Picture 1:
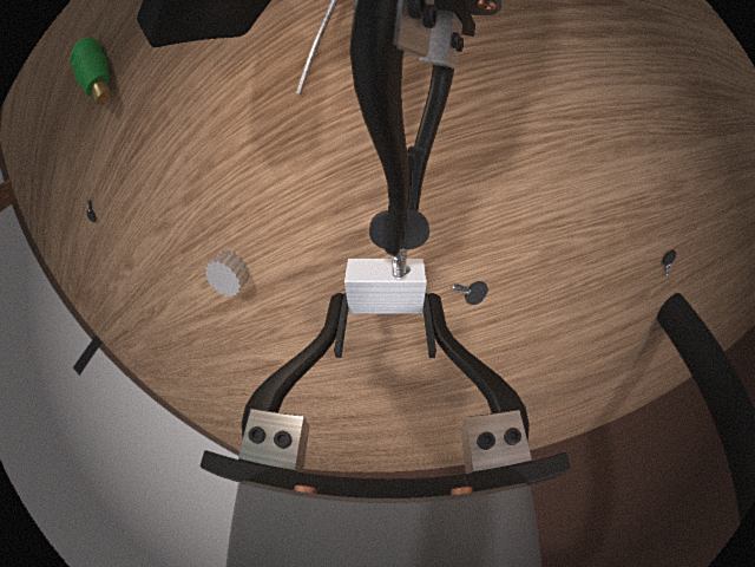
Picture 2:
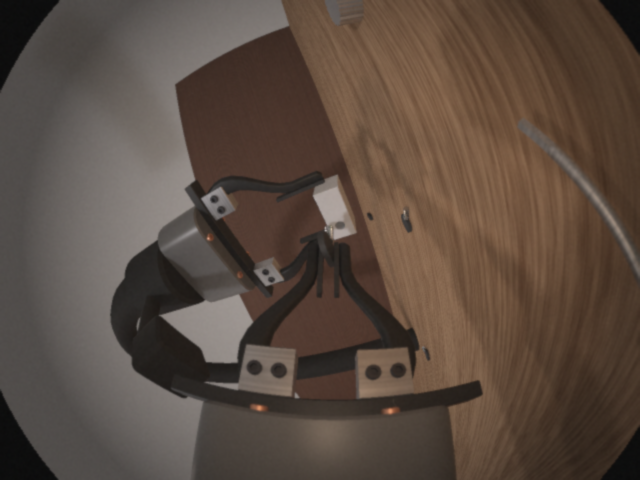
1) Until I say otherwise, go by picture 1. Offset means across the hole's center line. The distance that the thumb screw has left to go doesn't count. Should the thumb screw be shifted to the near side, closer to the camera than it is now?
No
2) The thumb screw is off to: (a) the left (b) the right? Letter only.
a
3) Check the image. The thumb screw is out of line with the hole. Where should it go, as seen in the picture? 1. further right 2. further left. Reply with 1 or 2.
1
